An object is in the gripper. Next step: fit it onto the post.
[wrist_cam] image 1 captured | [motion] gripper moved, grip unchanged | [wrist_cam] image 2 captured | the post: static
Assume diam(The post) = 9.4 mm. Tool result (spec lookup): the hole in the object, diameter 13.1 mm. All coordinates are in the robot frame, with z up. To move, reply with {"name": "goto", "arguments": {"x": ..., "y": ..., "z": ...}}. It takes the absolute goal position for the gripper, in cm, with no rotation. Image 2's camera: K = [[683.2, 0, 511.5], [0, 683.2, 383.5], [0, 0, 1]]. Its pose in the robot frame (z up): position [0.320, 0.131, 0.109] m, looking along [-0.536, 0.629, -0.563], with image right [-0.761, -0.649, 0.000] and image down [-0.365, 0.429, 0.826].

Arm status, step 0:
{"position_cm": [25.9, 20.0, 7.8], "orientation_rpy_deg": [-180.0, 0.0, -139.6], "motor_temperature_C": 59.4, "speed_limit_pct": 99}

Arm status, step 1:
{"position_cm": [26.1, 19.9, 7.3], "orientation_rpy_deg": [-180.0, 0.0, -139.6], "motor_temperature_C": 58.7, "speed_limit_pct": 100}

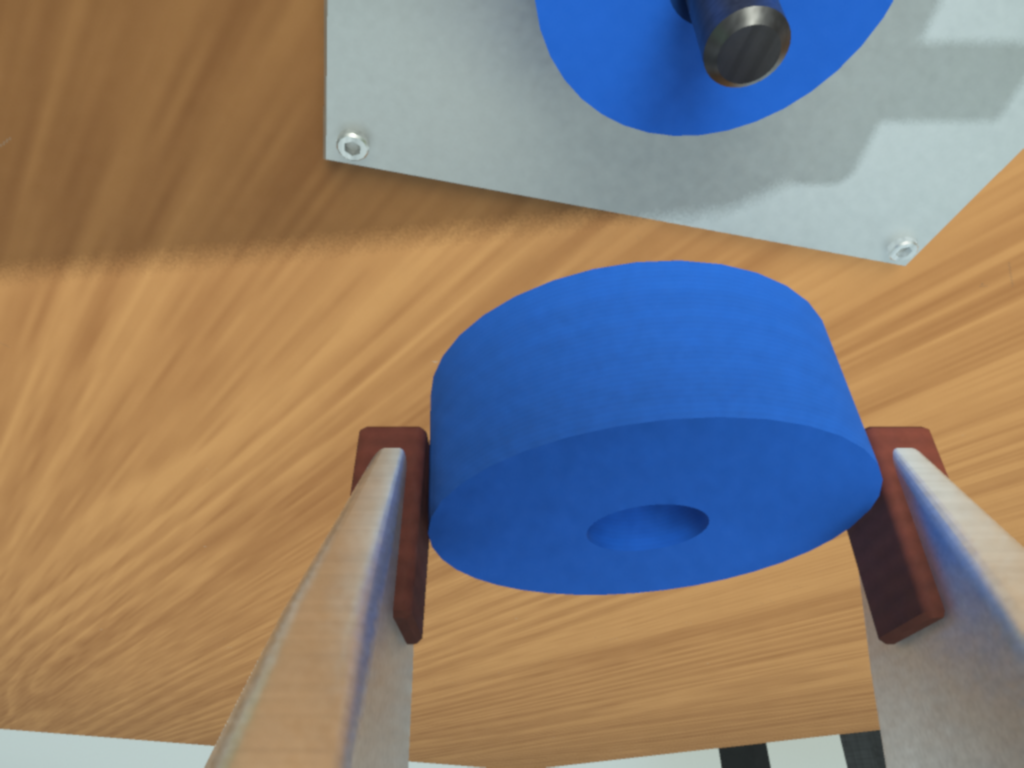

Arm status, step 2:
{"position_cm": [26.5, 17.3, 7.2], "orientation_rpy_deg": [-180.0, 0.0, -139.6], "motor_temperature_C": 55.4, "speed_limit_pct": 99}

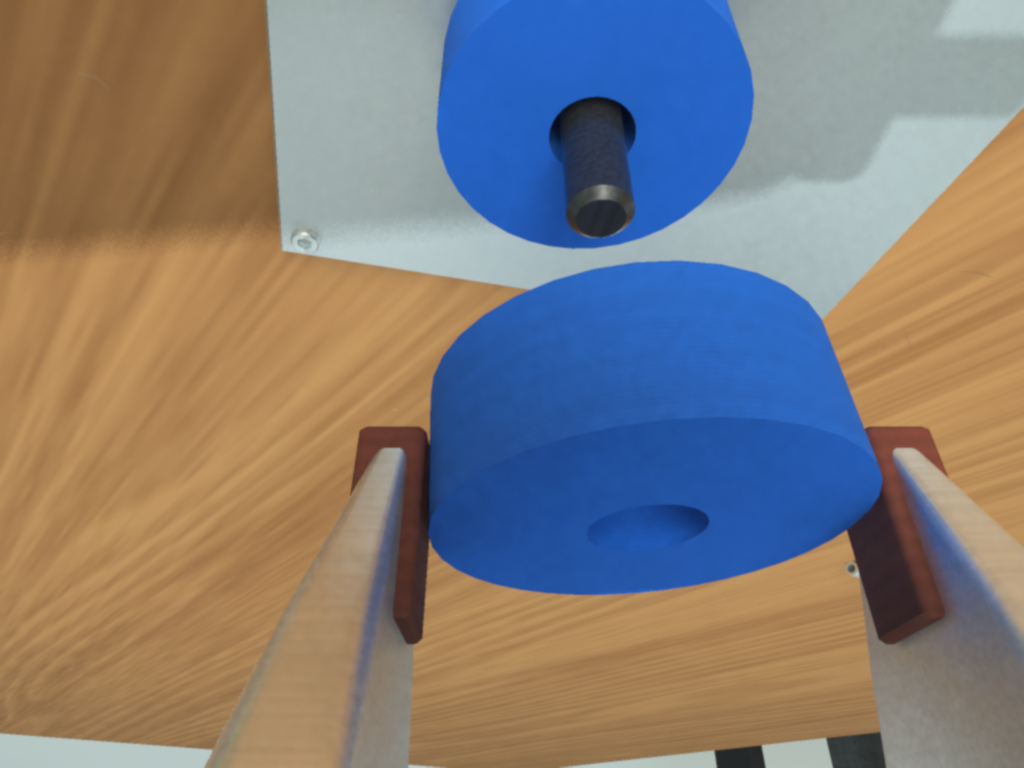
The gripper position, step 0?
[25.9, 20.0, 7.8]
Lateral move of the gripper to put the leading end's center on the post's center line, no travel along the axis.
{"name": "goto", "arguments": {"x": 27.0, "y": 17.0, "z": 7.2}}
